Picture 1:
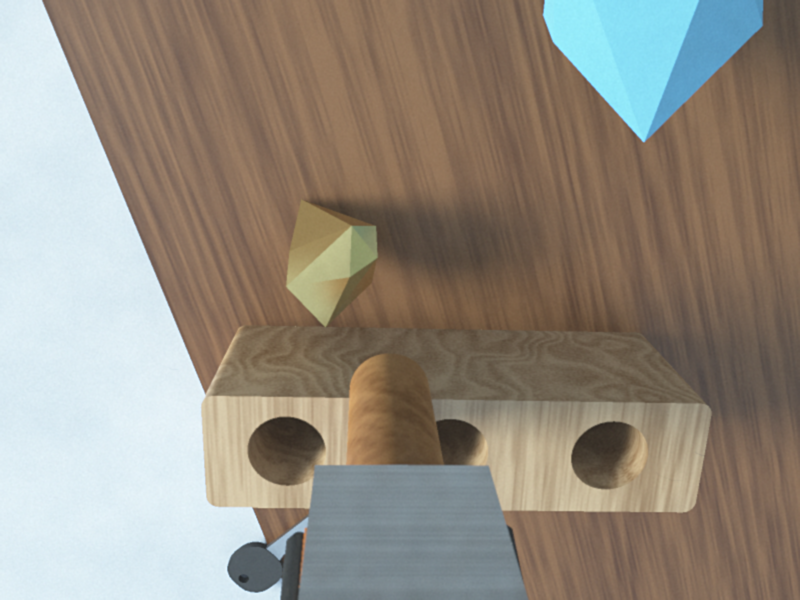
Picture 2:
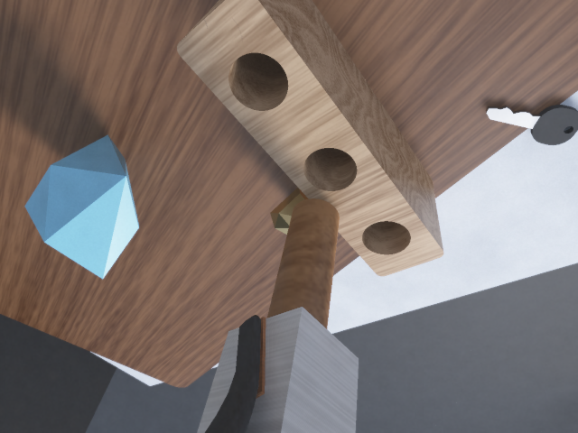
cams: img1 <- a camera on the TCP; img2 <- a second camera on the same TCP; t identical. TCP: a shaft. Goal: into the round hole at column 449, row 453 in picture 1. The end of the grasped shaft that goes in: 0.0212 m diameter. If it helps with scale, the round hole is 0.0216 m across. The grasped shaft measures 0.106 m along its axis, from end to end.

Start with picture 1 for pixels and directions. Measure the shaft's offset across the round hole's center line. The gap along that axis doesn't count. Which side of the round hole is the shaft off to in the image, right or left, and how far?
Left, 14 mm
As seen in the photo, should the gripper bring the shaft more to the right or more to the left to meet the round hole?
It should bring it more to the right.
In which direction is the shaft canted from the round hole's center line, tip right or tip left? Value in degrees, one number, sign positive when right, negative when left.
-1
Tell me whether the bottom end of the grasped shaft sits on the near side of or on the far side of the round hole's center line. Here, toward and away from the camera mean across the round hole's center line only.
near side
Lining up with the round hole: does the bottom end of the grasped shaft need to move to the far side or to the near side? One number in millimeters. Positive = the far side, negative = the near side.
22
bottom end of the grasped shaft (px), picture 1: (389,390)
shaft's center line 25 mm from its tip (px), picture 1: (392,435)
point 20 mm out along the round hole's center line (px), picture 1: (456,494)
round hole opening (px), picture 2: (330,170)
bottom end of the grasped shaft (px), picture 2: (315,216)
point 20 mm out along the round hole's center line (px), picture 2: (325,202)
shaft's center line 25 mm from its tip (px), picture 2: (308,258)
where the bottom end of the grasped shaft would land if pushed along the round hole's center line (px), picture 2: (315,215)
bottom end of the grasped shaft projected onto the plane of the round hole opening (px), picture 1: (389,388)
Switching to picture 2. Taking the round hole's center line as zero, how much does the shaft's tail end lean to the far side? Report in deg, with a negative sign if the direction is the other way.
-1
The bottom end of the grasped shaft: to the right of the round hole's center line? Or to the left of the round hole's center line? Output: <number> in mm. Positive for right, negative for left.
-3
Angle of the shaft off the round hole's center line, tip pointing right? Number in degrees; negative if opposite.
1
